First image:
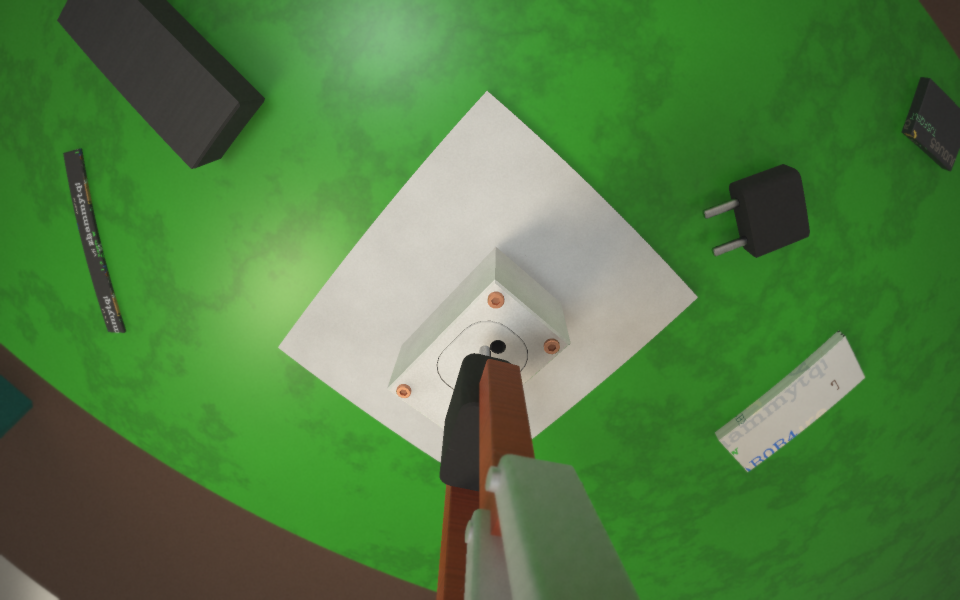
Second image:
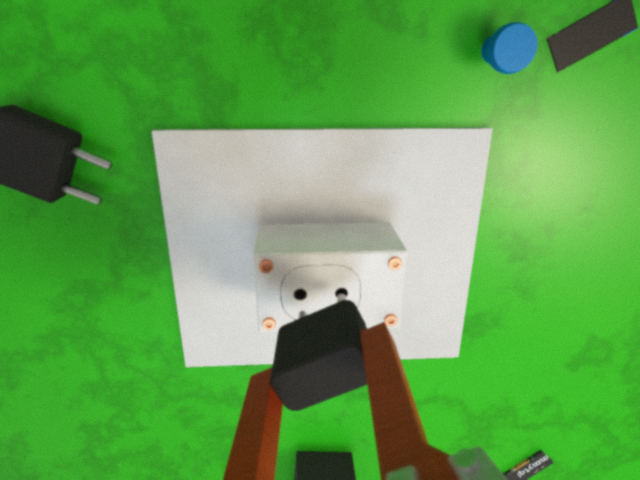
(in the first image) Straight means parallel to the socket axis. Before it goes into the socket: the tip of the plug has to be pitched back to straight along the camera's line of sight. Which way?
Toward the lens

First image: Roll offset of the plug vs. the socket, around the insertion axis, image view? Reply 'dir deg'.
ccw 26

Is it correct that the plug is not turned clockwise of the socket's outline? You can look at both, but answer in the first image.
Yes

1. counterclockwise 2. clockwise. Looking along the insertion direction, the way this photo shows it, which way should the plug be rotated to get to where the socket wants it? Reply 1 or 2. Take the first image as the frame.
2

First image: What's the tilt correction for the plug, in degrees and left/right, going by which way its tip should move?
2° right

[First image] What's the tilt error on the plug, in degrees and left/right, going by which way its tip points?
2° left

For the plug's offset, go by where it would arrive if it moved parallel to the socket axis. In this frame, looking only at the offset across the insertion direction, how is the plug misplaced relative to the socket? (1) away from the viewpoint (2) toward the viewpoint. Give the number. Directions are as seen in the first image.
2

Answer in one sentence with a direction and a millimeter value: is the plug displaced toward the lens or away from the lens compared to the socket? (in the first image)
It is displaced 1.0 mm toward the lens.

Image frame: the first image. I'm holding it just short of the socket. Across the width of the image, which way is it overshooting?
To the left.

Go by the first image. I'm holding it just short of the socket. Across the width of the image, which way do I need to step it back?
To the right.
